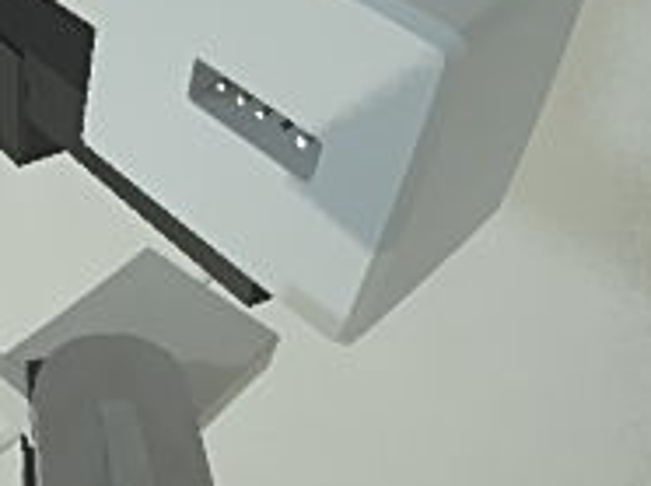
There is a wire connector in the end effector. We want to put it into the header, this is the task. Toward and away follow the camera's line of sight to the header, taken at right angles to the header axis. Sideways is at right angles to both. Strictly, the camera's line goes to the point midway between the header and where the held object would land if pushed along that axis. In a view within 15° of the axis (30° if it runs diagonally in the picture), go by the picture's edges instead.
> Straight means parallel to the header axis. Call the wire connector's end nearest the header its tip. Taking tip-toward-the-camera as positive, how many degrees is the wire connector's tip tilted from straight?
-3 degrees

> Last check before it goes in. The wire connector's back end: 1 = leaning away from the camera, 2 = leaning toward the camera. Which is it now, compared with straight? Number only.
2

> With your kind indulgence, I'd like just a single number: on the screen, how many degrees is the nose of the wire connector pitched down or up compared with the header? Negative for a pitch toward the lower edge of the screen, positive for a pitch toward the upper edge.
+6°

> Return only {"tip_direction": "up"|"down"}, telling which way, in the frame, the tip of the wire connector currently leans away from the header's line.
{"tip_direction": "up"}

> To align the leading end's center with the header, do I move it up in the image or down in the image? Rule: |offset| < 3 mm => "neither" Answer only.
up

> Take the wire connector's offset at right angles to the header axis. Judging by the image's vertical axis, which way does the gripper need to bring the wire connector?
Up

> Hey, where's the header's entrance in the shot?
x=251, y=119

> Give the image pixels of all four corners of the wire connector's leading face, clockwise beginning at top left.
x=148, y=243, x=282, y=334, x=269, y=366, x=140, y=276

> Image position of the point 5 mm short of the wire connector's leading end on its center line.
x=178, y=331

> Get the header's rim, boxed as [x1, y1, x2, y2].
[186, 55, 323, 186]

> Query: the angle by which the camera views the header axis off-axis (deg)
48°

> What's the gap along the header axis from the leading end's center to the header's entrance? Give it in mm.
12.2 mm

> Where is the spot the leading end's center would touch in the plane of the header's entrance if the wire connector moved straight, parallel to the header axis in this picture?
x=282, y=253

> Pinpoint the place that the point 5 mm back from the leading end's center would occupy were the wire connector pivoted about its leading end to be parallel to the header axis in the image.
x=175, y=327

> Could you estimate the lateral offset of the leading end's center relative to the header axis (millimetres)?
16.3 mm
